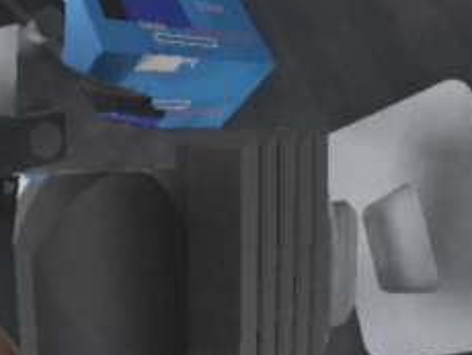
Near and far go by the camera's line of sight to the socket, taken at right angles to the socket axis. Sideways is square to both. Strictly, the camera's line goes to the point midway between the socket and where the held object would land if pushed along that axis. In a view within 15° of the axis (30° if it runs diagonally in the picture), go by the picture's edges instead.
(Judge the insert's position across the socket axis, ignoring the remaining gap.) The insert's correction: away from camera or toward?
Toward the camera.

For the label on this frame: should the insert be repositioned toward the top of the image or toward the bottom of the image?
Bottom

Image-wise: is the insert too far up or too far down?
Too far up

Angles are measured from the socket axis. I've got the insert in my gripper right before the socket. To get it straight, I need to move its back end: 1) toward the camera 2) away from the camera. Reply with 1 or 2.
1

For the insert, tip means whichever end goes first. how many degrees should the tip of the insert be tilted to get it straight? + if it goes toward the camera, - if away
-5°

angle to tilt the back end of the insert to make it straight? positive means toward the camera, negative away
+5°

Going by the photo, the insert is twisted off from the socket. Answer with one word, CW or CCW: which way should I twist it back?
CCW

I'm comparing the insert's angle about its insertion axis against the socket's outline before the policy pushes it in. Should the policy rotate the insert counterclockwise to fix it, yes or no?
Yes.

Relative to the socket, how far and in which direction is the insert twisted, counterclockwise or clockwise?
It's twisted 20° clockwise.
